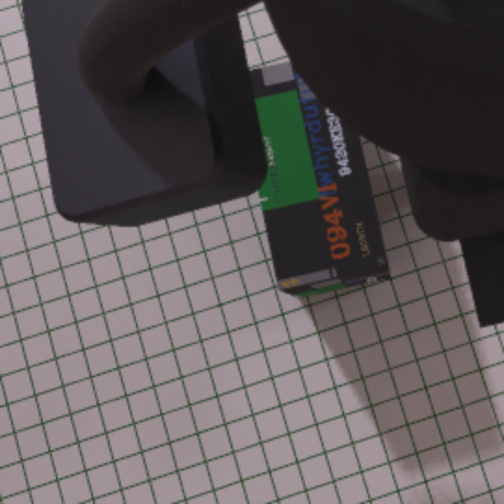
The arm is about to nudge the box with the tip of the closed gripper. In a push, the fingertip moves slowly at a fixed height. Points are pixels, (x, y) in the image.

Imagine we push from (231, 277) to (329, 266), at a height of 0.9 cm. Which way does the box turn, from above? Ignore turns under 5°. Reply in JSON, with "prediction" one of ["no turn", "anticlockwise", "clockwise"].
{"prediction": "anticlockwise"}
